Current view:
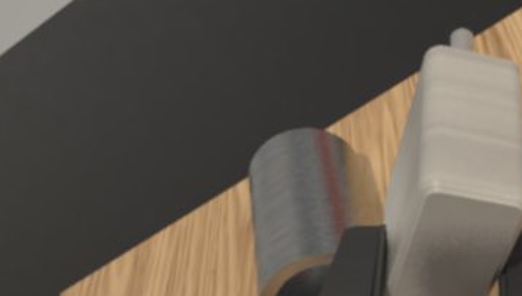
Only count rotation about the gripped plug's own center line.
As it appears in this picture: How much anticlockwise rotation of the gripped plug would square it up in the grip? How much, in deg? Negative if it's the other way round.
15

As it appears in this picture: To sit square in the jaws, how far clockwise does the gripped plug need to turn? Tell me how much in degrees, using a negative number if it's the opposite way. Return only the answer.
-15
